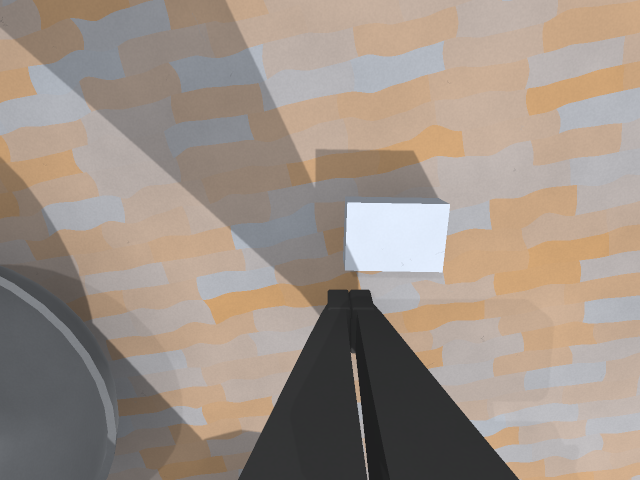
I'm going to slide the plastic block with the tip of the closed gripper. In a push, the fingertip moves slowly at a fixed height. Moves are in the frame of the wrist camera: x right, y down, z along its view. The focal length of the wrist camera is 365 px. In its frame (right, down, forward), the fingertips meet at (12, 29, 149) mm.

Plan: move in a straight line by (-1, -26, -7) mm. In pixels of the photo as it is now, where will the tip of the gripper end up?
(347, 248)

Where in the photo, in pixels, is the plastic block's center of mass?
(392, 233)

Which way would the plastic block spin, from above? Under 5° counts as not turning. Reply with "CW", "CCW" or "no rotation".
CW
